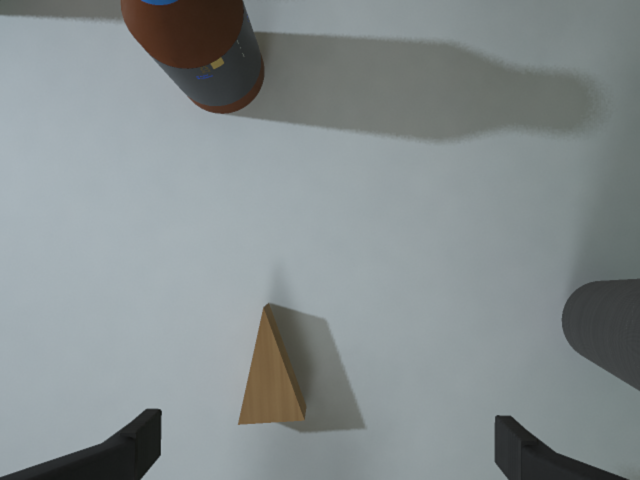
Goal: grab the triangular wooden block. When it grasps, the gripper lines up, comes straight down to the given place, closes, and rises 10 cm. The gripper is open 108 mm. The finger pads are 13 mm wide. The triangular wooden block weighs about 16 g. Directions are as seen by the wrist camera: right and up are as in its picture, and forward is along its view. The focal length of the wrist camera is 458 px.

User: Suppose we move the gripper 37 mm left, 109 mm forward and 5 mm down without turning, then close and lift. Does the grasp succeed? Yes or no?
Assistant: Yes
